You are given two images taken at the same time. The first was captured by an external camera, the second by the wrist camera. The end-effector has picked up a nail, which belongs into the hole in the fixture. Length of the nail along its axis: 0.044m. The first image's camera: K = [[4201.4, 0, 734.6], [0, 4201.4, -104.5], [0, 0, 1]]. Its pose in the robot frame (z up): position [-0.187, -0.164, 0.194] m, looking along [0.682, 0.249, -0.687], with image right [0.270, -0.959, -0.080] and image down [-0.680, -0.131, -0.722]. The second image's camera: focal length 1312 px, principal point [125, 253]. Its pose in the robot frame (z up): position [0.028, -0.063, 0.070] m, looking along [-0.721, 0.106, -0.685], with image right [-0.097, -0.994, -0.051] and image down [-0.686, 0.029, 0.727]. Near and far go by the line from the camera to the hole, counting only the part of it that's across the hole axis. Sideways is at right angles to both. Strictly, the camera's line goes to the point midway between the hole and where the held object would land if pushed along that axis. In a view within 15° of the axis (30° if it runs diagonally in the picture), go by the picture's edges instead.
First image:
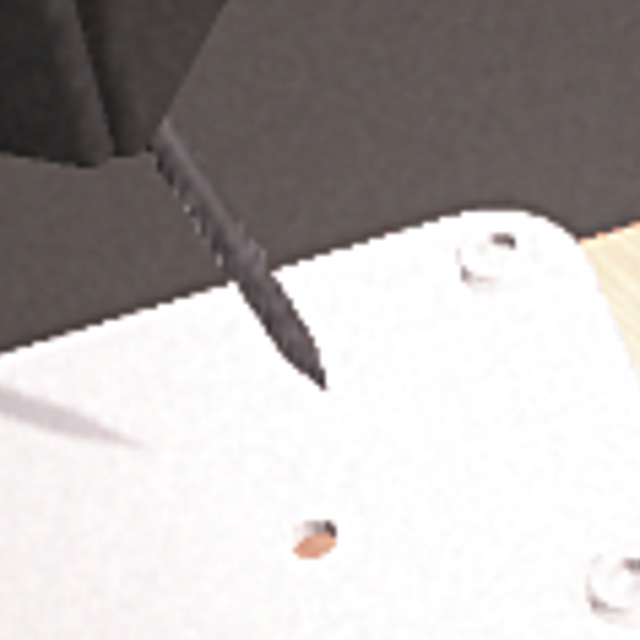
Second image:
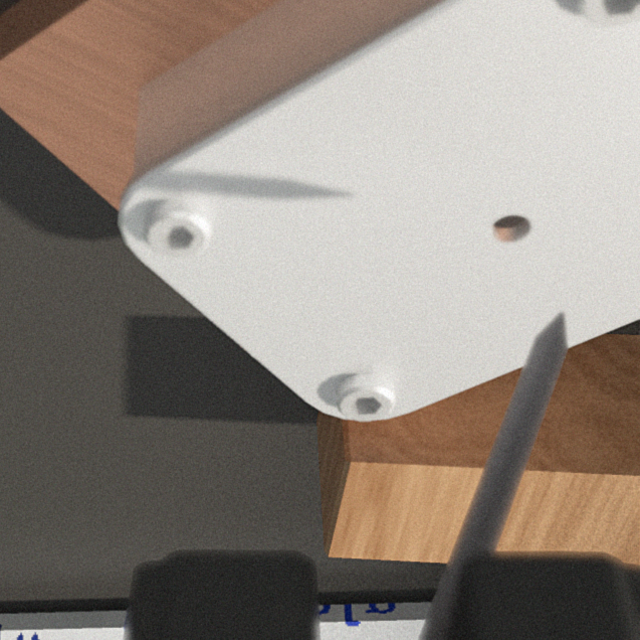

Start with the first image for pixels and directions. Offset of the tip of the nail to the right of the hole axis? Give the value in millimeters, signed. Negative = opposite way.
2.8
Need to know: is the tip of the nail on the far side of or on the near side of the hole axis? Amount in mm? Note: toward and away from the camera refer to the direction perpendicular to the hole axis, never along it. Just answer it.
far side, 1.4 mm
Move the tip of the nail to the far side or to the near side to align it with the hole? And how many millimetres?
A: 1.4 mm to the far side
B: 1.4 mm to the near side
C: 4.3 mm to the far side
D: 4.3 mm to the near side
B
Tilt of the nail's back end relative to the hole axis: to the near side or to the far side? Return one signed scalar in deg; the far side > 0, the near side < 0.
18
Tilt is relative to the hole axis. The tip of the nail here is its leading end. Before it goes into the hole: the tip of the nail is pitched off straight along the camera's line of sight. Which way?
Toward the lens
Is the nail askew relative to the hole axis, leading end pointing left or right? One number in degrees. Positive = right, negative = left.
17
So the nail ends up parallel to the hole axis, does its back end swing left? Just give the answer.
no
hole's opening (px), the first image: [313, 538]
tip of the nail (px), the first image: [327, 391]
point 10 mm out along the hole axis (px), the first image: [288, 432]
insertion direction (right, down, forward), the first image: [0.08, 0.72, 0.69]
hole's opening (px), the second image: [510, 228]
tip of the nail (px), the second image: [562, 313]
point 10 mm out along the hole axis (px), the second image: [531, 325]
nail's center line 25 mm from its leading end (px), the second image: [463, 578]
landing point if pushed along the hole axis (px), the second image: [537, 205]
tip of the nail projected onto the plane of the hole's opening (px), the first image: [354, 510]
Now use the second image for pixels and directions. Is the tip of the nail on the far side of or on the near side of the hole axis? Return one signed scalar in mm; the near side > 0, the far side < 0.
2.0
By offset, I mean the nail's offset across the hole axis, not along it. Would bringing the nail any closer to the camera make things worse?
Yes
